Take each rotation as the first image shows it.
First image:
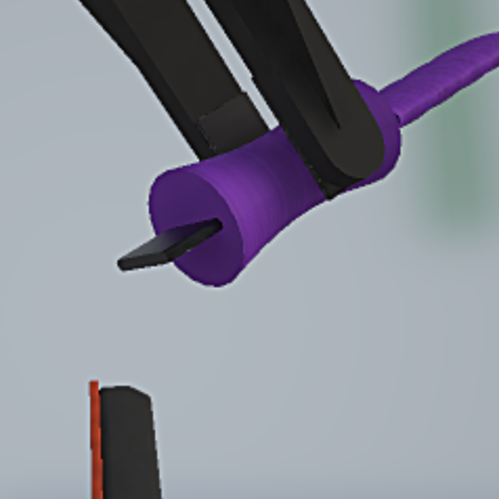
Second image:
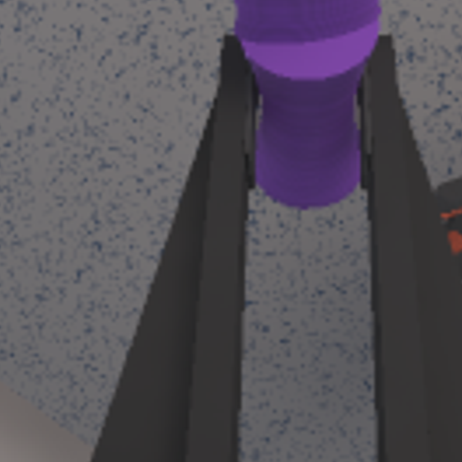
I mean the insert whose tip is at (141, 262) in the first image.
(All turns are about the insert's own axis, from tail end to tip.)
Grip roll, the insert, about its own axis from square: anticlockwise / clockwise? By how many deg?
clockwise, 11°
